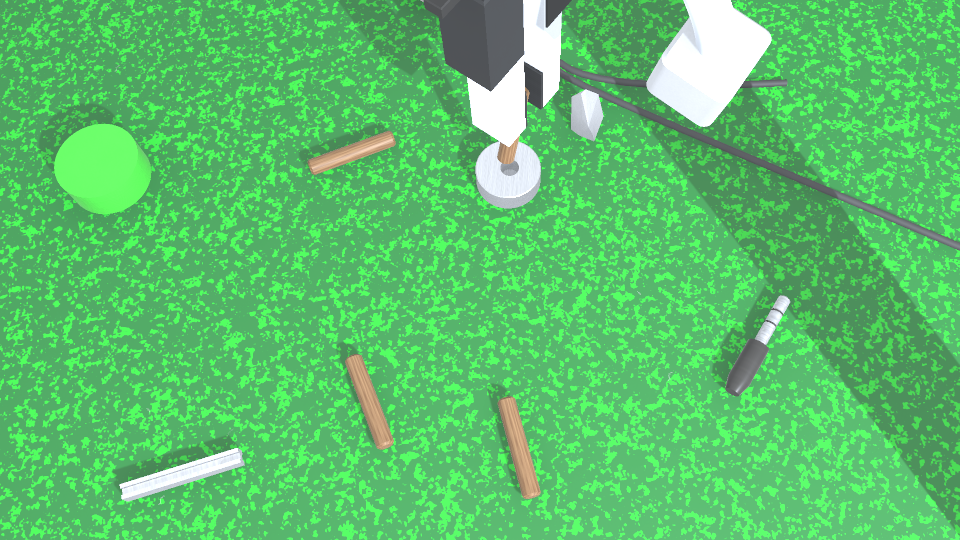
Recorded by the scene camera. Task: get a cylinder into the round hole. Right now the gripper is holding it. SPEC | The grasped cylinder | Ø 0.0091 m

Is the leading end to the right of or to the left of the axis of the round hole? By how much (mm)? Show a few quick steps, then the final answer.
Leading end at [505, 159], round hole at [509, 167]
Gap along the axis ≈ 15.5 mm
Pushed straight in, it lands at [505, 173]
Its miss has a component of 3.9 px to the left
Scale that way ≈ 1.85 px/mm
Offset = 3.9 / 1.85 = 2.1 mm
So: Left, 2.1 mm
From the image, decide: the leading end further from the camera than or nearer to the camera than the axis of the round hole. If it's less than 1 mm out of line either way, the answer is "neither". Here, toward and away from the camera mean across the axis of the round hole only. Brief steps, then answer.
Leading end at [505, 159], round hole at [509, 167]
Gap along the axis ≈ 15.5 mm
Pushed straight in, it lands at [505, 173]
Its miss has a component of 5.3 px nearer to the camera
Scale that way ≈ 1.64 px/mm
Offset = 5.3 / 1.64 = 3.2 mm
So: Nearer
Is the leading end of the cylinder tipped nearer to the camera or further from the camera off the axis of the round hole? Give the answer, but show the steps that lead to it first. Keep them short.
If it were straight, the cylinder would be seen about 29° from end-on
It's seen about 42° from end-on
Its top leans 42 - 29 = 13° further from the camera, so its leading end points nearer to the camera
So: Nearer
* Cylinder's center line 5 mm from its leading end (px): [506, 152]
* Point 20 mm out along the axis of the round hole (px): [509, 149]
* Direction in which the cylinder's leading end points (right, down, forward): [-0.12, 0.57, 0.82]
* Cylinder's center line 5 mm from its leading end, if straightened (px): [505, 154]
